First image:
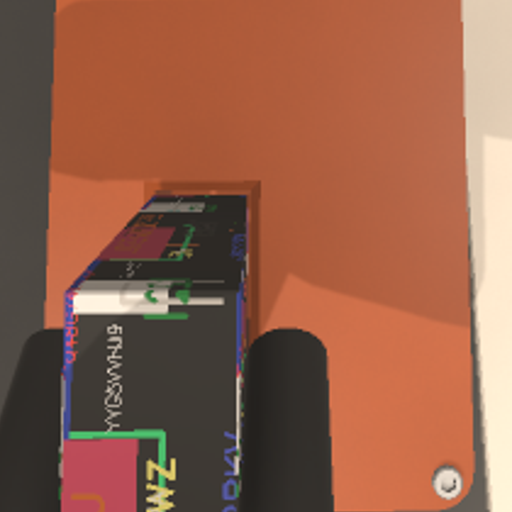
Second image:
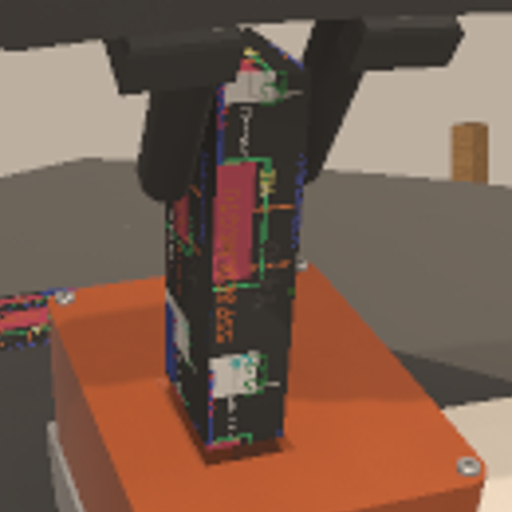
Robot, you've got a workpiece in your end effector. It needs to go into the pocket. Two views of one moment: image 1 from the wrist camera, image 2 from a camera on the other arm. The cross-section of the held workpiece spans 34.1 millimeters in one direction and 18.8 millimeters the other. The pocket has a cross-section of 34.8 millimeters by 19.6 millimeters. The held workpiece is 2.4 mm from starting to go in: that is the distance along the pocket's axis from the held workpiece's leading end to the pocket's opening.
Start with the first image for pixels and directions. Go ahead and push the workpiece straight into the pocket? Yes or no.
Yes. It's lined up and straight, so push it straight in.
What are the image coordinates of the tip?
(199, 282)
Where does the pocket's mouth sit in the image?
(201, 280)
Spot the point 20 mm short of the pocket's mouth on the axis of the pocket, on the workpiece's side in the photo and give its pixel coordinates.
(194, 302)
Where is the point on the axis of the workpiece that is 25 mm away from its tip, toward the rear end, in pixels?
(191, 312)
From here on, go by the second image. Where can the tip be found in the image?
(221, 404)
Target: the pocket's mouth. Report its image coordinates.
(221, 412)
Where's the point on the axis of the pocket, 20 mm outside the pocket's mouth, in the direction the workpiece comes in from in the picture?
(224, 343)
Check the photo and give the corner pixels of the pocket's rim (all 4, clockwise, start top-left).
(163, 381), (235, 369), (284, 446), (206, 460)
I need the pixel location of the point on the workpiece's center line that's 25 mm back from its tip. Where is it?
(225, 316)
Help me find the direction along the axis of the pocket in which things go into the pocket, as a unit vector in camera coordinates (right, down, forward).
[-0.04, 0.76, 0.65]
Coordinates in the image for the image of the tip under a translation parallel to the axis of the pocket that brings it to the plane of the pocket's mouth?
(221, 412)
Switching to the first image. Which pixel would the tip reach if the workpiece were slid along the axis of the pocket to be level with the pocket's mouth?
(200, 280)
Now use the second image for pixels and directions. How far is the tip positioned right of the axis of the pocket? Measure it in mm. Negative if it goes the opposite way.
-0.1
